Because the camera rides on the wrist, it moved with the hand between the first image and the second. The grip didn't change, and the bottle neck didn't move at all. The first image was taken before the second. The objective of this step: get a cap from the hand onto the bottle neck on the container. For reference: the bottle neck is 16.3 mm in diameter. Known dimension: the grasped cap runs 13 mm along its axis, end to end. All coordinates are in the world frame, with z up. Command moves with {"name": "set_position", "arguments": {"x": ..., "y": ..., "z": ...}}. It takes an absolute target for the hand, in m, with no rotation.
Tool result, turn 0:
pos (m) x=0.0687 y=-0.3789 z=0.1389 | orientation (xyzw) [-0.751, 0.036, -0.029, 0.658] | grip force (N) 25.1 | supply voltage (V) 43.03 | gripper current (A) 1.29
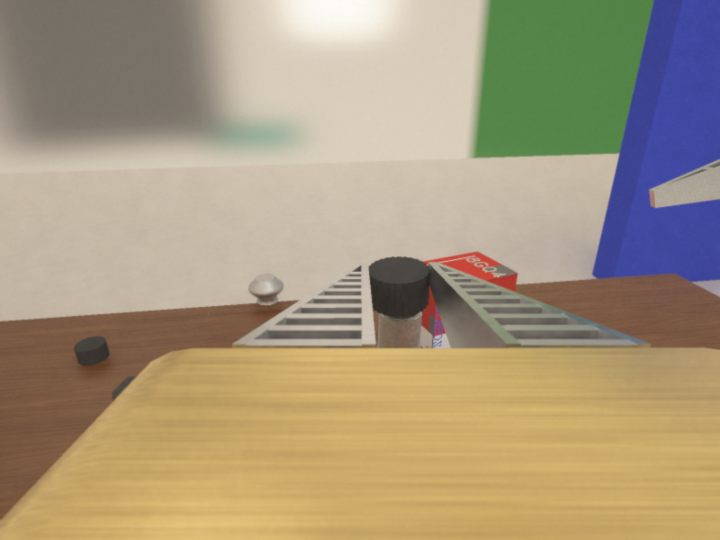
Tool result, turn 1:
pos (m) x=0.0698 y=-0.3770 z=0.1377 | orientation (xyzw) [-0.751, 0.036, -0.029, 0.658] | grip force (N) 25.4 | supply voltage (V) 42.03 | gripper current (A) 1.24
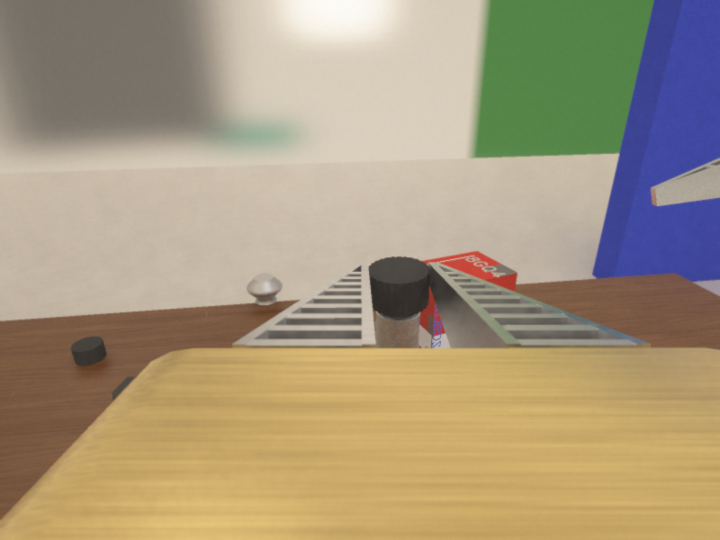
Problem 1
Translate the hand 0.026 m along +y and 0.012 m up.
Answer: {"name": "set_position", "arguments": {"x": 0.0698, "y": -0.3510, "z": 0.1497}}
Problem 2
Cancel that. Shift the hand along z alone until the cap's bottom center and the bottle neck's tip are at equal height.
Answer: {"name": "set_position", "arguments": {"x": 0.0698, "y": -0.3770, "z": 0.1341}}
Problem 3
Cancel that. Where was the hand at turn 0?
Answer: x=0.0687 y=-0.3789 z=0.1389
